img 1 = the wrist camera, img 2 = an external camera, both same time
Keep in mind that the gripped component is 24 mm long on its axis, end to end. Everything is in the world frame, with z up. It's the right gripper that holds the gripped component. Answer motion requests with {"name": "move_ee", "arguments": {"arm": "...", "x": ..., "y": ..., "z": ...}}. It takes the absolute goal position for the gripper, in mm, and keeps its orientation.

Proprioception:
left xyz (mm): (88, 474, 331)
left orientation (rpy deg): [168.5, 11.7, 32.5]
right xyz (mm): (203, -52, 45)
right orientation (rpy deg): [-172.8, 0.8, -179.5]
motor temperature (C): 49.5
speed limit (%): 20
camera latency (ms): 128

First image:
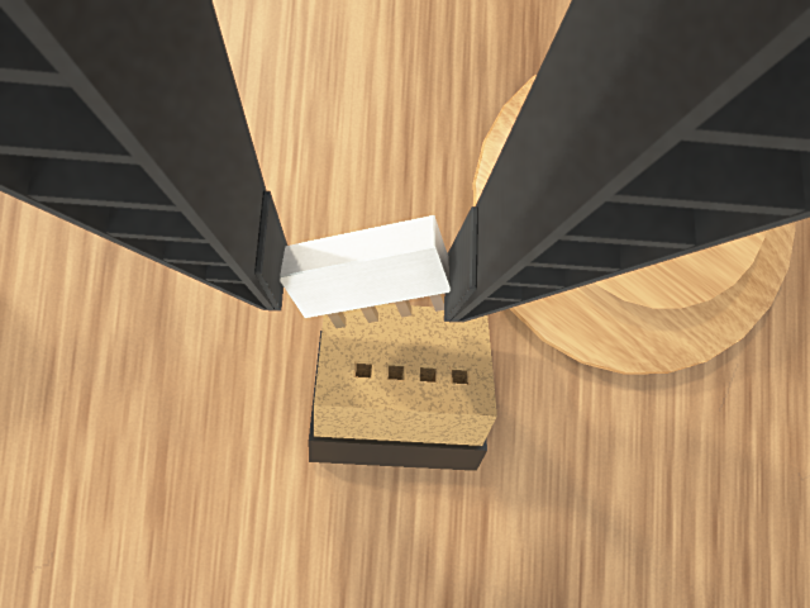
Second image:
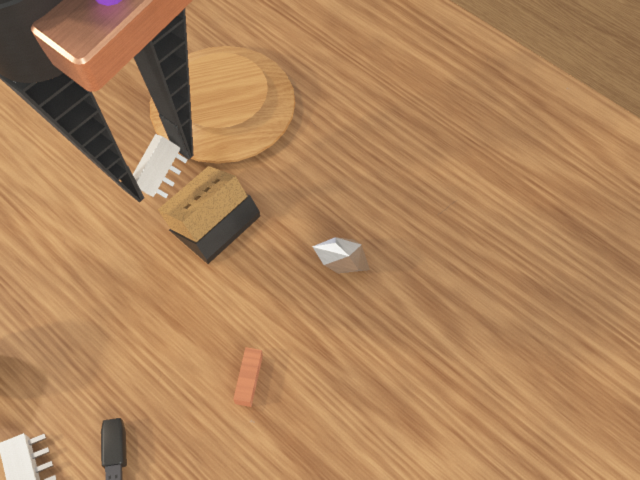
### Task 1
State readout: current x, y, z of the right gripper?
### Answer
(203, -52, 45)
